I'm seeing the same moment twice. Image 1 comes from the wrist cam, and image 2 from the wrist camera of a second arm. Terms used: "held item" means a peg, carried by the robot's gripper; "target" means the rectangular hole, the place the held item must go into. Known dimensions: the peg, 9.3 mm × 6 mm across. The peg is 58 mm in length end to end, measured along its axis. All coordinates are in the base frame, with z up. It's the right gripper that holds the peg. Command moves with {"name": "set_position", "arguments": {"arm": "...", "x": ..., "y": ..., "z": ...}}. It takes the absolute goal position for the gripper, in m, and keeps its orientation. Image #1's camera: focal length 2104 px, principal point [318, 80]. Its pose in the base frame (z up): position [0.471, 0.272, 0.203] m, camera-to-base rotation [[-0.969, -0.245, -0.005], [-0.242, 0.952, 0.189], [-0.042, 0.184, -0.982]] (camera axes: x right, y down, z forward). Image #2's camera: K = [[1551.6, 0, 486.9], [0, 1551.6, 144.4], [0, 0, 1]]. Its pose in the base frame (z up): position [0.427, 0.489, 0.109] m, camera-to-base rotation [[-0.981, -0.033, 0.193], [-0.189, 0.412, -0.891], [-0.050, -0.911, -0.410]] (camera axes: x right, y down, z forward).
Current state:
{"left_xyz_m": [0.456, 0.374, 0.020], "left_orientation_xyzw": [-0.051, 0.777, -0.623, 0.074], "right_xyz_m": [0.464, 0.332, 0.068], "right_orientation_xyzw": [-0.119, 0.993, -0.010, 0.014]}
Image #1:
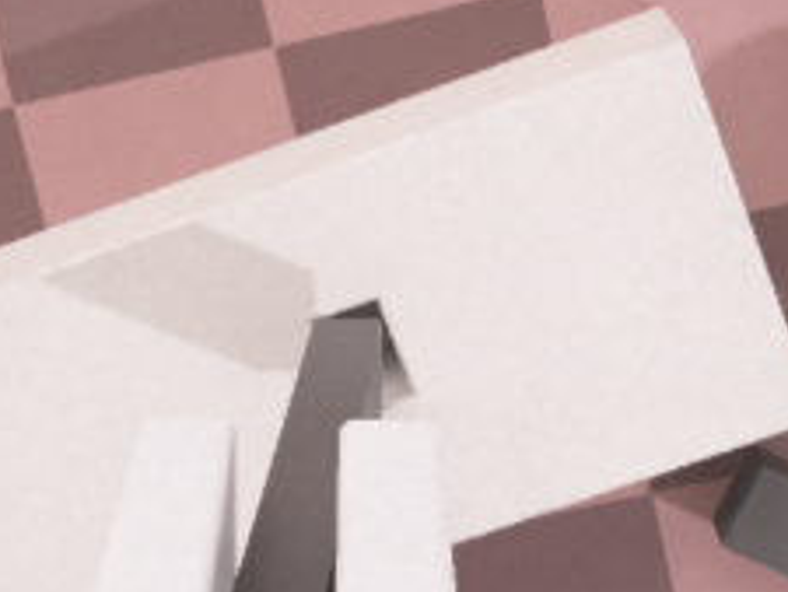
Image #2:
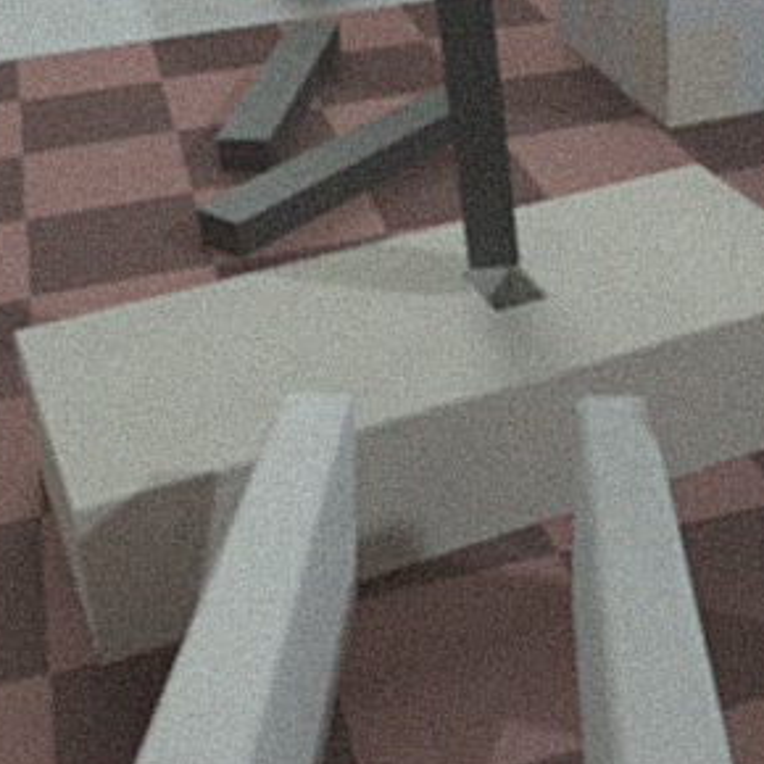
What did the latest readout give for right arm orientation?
[-0.119, 0.993, -0.010, 0.014]
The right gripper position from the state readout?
[0.464, 0.332, 0.068]
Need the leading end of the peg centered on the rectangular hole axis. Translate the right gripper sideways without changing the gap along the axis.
{"name": "set_position", "arguments": {"arm": "right", "x": 0.463, "y": 0.333, "z": 0.068}}
